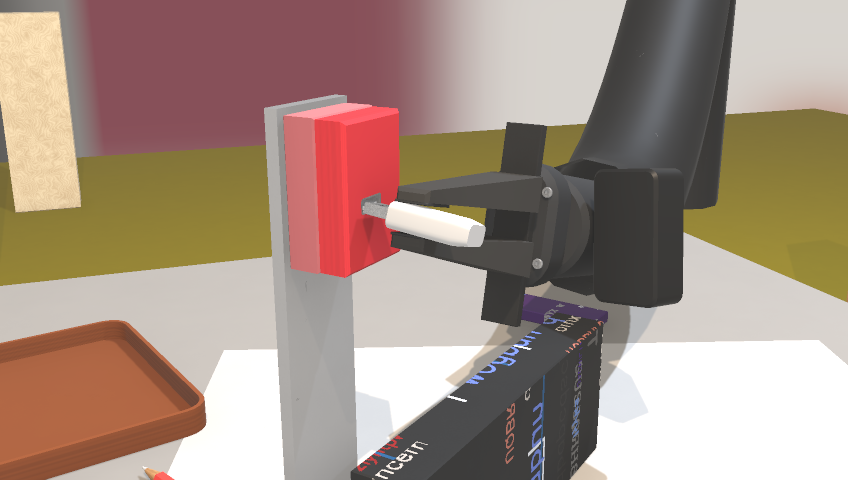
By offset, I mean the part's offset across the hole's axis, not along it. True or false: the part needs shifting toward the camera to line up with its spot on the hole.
False
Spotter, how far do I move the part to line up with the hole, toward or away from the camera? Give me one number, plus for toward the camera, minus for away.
-1.6 mm
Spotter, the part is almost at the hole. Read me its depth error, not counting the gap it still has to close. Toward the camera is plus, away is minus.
+1.6 mm
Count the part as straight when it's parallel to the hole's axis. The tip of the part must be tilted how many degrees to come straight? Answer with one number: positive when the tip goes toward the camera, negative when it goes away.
-2°
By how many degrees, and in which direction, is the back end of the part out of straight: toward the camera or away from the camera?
2°, away from the camera
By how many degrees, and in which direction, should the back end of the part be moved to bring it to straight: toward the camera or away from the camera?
2°, toward the camera
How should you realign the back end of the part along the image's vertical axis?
Tilt it up
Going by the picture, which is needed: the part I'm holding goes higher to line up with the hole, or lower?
higher
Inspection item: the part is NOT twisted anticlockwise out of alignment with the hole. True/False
True
